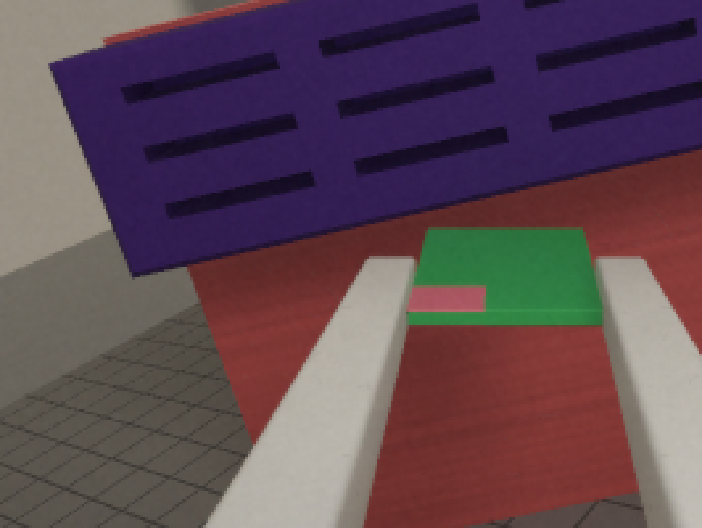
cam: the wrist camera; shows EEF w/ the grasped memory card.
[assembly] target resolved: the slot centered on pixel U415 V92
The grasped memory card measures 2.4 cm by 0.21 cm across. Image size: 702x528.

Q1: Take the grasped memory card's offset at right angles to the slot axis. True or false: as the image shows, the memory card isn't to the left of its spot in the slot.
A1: True
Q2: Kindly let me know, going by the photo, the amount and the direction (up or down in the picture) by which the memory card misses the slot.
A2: Down, 20.9 mm
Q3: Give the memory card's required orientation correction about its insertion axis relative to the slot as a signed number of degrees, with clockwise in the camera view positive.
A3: -13°
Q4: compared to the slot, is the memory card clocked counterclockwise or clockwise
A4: clockwise
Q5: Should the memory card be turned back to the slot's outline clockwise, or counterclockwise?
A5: counterclockwise
